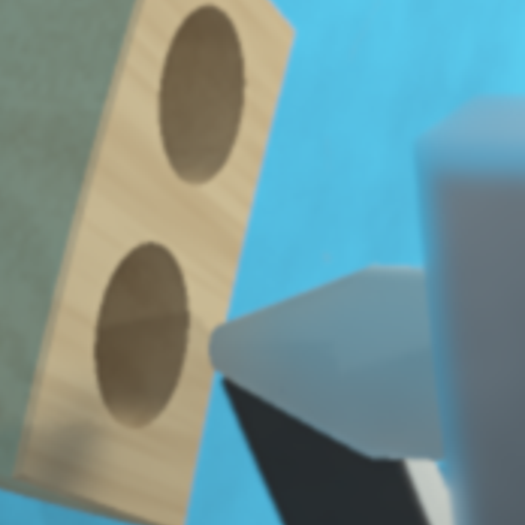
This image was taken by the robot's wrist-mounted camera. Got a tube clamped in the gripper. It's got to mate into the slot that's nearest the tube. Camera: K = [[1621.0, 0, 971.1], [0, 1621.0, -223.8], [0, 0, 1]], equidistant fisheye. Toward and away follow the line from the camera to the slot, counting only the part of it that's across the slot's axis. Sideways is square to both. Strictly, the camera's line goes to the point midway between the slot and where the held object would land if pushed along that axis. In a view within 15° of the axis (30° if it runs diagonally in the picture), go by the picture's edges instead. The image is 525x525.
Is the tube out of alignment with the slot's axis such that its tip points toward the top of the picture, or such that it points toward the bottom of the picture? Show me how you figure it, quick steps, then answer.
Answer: Tip at [218, 348]
10 mm back along its center line: [310, 355]
If it were straight, that would be at [308, 364]
The difference has a component of 9.0 px toward the top of the picture
At about 10.15 px/mm, that's 9.0 / 10.15 = 0.9 mm
Its back end leans asin(0.9 / 10) = 5° that way, so its tip points toward the bottom of the picture
Answer: Down
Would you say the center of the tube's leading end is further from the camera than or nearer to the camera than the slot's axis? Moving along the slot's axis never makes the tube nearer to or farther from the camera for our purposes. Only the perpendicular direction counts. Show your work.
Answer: Tip at [218, 348], slot at [144, 335]
Gap along the axis ≈ 9.6 mm
Pushed straight in, it lands at [136, 332]
Its miss has a component of 7.6 px nearer to the camera
Scale that way ≈ 4.85 px/mm
Offset = 7.6 / 4.85 = 1.6 mm
Answer: Nearer
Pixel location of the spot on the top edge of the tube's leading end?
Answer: [219, 325]
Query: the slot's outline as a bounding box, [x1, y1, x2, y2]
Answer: [94, 242, 189, 428]
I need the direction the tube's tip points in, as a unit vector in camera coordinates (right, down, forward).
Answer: [-1.00, 0.02, -0.02]
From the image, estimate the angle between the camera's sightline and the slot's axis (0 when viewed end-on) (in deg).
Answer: 60°
